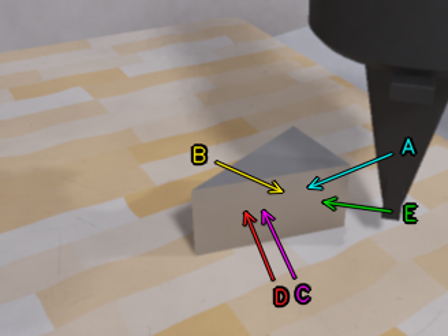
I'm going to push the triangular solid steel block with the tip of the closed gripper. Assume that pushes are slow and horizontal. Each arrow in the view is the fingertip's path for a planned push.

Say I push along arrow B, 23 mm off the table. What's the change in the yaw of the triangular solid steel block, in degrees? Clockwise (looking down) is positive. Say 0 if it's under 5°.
-37
